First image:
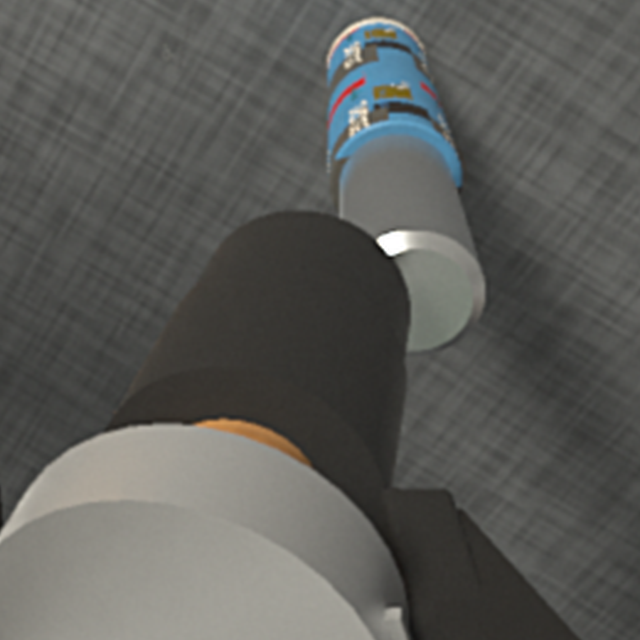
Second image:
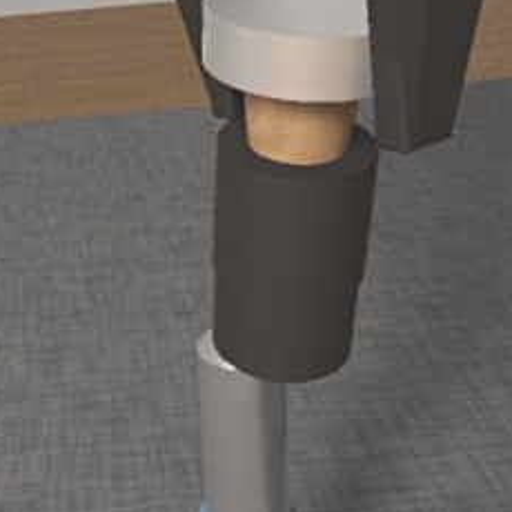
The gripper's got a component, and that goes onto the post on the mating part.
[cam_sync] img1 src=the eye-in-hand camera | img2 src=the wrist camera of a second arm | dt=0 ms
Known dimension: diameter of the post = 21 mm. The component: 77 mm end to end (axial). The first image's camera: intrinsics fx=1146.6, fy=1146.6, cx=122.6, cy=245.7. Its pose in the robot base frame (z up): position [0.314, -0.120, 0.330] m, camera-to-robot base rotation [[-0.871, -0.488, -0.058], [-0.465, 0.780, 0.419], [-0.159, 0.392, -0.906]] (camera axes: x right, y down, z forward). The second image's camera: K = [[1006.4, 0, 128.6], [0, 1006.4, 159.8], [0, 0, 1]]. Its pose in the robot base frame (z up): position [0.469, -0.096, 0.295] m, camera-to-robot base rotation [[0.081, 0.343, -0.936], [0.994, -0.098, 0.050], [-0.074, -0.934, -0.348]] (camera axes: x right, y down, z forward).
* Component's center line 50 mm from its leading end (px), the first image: [233, 506]
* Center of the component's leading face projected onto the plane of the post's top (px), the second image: [281, 369]
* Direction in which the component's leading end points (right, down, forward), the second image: [0.00, 0.89, 0.45]

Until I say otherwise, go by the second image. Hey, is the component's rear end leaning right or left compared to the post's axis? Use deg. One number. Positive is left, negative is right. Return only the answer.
-5
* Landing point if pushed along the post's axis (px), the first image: [304, 285]
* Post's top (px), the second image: [240, 338]

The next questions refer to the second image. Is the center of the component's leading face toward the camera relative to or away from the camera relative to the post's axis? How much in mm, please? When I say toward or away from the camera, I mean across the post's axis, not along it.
Toward, 13.6 mm

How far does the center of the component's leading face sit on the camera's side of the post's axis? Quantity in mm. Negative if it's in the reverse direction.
13.6
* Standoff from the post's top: 7.6 mm
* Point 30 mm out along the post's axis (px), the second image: [235, 222]
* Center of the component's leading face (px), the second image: [281, 339]
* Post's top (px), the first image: [414, 300]
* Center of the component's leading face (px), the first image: [303, 307]
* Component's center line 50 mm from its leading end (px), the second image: [298, 134]

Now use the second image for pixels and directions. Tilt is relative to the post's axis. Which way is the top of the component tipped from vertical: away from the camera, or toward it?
toward

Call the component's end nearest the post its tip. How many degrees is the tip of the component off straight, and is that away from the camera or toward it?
6°, away from the camera
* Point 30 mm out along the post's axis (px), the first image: [431, 404]
